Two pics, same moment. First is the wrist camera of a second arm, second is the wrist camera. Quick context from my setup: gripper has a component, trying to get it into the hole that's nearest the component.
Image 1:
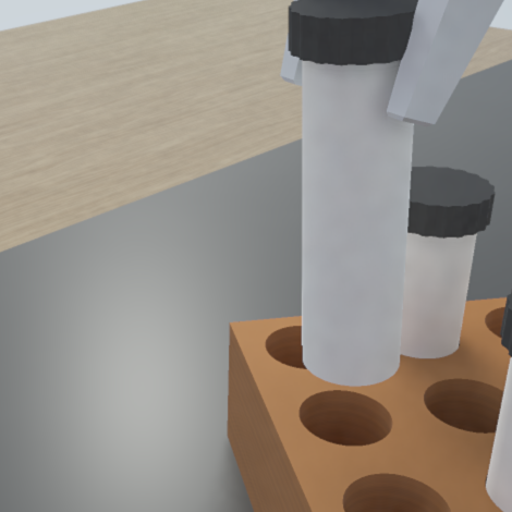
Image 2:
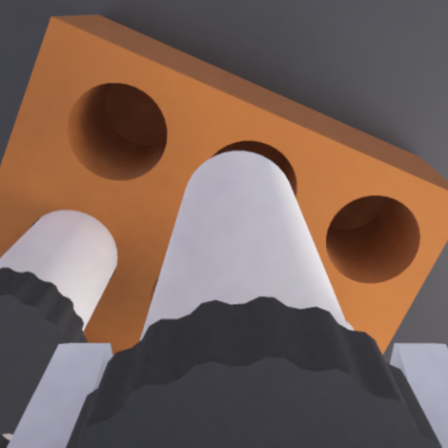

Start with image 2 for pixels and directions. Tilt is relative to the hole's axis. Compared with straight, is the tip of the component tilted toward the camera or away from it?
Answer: The tip is tilted 3° away from the camera.
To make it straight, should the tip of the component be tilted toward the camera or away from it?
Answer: The tip should be tilted 3° toward the camera.
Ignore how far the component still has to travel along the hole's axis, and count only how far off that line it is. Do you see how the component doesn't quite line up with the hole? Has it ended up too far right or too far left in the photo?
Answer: It's ended up too far left.
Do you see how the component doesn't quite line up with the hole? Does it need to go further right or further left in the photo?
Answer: It needs to go further right.
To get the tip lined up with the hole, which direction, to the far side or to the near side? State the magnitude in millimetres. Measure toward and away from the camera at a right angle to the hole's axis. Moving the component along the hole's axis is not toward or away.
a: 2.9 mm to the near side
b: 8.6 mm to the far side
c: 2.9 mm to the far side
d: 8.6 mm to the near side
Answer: c
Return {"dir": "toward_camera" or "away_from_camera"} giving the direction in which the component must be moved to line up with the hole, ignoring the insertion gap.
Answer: {"dir": "away_from_camera"}
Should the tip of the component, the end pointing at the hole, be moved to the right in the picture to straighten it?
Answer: Yes
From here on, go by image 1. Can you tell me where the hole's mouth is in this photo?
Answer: x=345, y=416
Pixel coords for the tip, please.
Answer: x=350, y=361
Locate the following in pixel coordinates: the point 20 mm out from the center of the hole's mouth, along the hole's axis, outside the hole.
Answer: x=350, y=365
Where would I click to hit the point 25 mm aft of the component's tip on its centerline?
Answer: x=352, y=291
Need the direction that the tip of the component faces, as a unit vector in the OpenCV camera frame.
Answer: [0.11, 0.89, 0.45]
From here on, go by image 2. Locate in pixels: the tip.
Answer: x=238, y=204
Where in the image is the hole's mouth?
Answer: x=248, y=188
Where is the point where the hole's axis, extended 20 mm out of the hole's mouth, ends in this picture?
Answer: x=248, y=209
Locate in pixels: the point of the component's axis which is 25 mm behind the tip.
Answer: x=240, y=234
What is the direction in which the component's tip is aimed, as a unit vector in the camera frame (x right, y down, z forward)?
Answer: [-0.04, -0.22, 0.97]
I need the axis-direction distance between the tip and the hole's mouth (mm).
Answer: 24.4
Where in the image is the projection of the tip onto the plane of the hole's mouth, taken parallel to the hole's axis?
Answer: x=239, y=178
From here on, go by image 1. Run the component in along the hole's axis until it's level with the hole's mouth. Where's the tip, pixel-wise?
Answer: x=344, y=424
